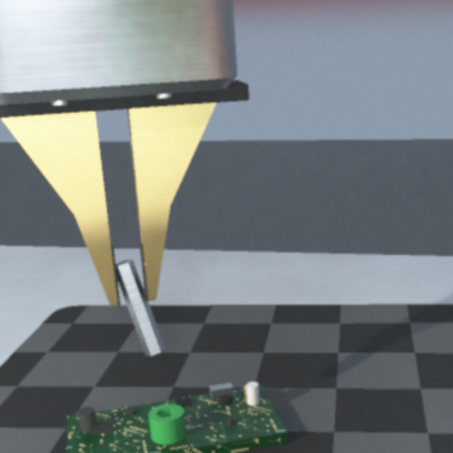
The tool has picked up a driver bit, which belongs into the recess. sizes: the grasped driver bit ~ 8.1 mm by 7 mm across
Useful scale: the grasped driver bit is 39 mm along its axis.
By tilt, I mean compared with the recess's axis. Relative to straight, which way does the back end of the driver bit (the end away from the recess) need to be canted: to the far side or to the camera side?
Camera side

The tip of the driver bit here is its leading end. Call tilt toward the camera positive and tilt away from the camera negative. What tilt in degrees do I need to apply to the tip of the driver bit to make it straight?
-10°

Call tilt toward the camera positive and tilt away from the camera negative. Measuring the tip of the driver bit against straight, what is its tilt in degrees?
+10°

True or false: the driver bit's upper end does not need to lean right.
false

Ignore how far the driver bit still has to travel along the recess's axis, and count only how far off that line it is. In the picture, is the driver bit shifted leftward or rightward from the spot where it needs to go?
It's shifted leftward.

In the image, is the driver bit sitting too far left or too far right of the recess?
Left

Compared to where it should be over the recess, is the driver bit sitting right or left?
left

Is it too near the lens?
Yes
